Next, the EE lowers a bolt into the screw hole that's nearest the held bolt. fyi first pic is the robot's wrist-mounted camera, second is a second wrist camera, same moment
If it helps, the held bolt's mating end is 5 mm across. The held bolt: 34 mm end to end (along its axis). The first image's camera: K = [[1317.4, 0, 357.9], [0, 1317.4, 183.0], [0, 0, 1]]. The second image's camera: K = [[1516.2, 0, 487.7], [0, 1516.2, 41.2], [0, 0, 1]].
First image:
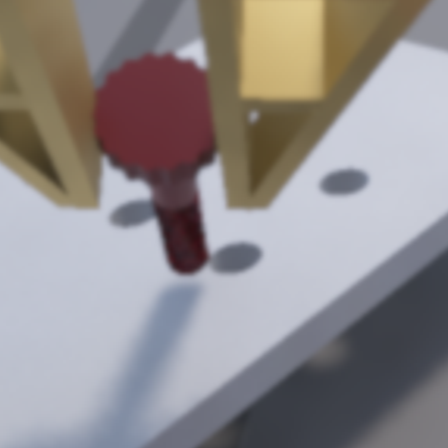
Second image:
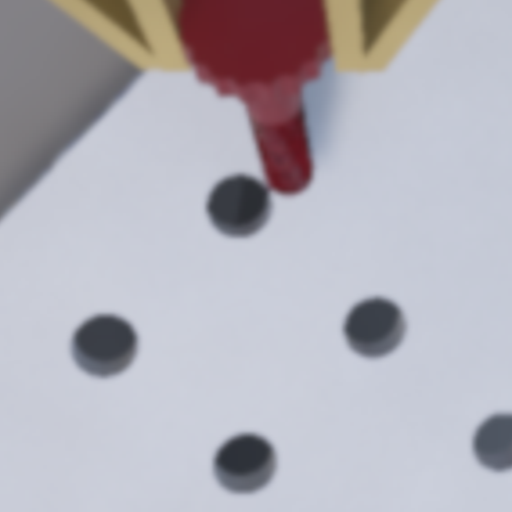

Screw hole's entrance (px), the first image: (235,258)
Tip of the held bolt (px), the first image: (187,256)
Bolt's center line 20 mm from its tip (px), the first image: (172,178)
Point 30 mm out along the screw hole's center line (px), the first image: (179,22)
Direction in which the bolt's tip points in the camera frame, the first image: [-0.04, 0.43, 0.90]
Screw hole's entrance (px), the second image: (239,206)
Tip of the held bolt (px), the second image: (289,173)
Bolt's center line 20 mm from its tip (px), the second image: (271,89)
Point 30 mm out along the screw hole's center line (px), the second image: (262,297)
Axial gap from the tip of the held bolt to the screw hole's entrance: 4 mm
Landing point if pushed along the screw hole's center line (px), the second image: (285,165)
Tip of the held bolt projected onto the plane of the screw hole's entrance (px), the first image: (194,283)
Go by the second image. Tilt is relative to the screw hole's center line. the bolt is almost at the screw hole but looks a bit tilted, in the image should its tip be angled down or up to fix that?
its tip should be angled up.
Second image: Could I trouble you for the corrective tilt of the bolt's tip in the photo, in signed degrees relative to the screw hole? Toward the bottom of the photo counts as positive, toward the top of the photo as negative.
-33°
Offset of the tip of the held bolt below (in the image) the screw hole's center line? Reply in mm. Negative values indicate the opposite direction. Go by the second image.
-4
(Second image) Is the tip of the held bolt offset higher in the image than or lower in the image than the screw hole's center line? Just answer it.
Higher
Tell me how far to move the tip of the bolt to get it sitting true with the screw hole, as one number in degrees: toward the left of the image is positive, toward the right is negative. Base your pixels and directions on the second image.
8°
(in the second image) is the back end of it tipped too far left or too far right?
left
